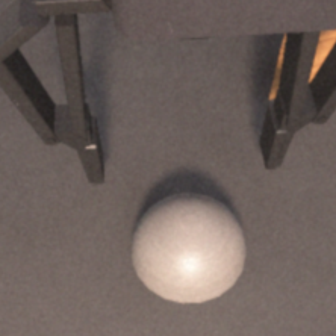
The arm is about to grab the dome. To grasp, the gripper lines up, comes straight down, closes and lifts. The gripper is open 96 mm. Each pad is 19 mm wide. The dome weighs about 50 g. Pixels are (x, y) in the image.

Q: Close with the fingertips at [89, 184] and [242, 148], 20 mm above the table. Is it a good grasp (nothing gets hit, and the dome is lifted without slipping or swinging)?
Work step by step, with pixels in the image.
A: Way in: clear.
Between the pads: nothing. They close 12 mm to the side of it.
Answer: No
